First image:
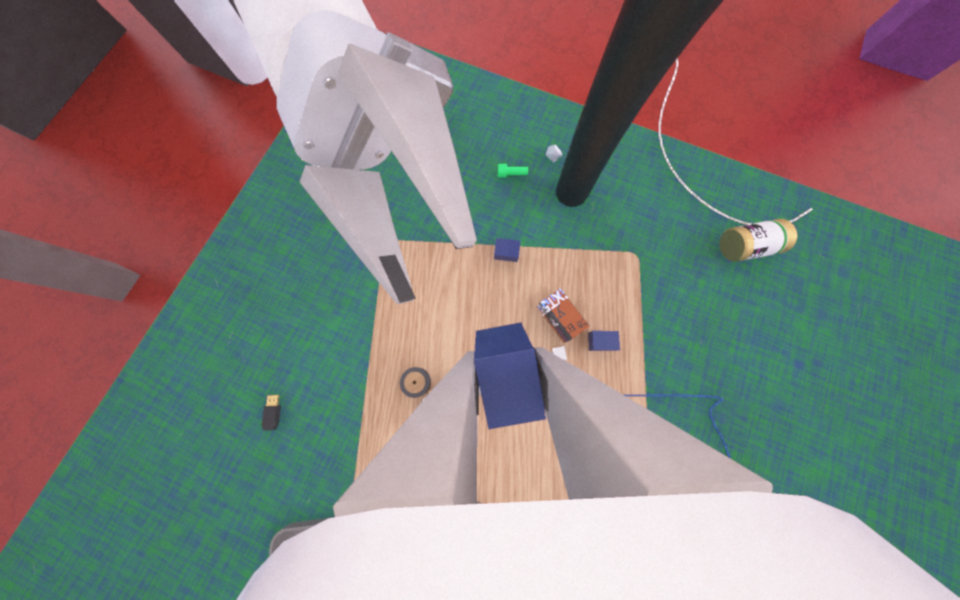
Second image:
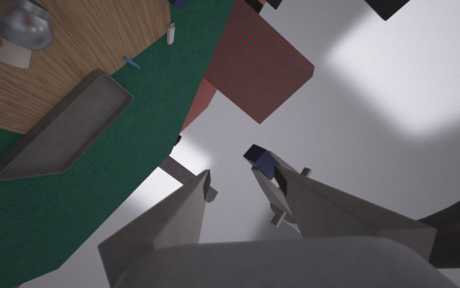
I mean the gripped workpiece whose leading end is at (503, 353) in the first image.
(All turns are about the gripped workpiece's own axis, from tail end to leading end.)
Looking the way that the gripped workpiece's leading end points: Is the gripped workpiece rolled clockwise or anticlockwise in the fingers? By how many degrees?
8 deg anticlockwise

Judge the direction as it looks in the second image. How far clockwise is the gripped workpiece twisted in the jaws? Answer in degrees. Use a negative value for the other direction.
+8

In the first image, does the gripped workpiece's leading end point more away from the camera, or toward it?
away
